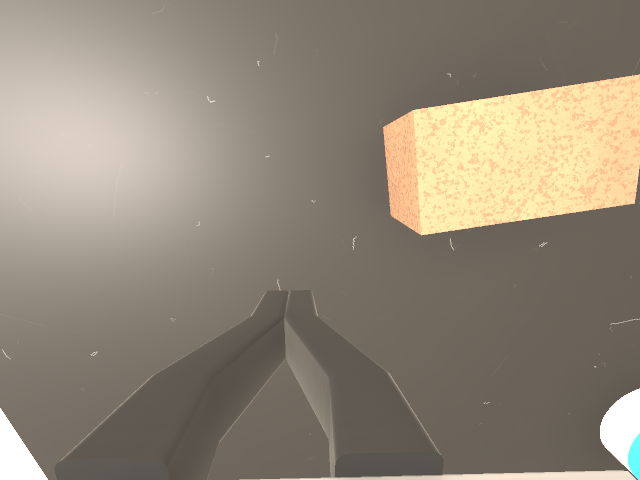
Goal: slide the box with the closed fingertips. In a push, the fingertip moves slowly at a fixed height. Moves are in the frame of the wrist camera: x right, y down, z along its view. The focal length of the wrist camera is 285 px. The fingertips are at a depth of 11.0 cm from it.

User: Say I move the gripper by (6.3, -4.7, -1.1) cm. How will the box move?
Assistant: It slides along with almost no turn.
